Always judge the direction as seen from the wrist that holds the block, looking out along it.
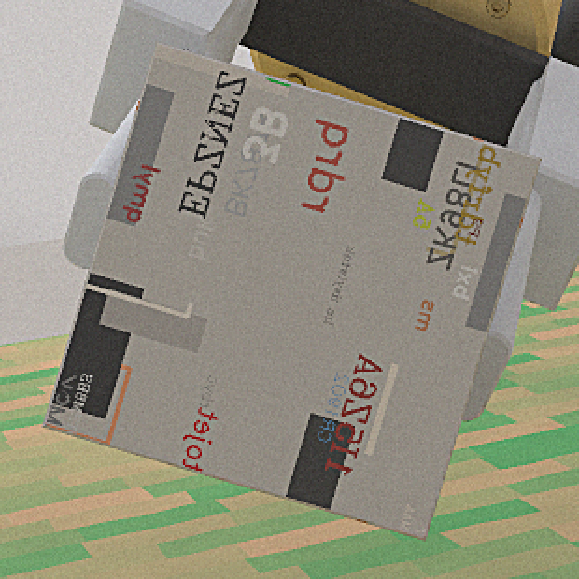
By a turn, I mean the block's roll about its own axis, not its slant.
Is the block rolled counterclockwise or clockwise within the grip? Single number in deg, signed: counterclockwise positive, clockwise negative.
-5
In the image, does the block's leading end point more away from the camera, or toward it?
toward
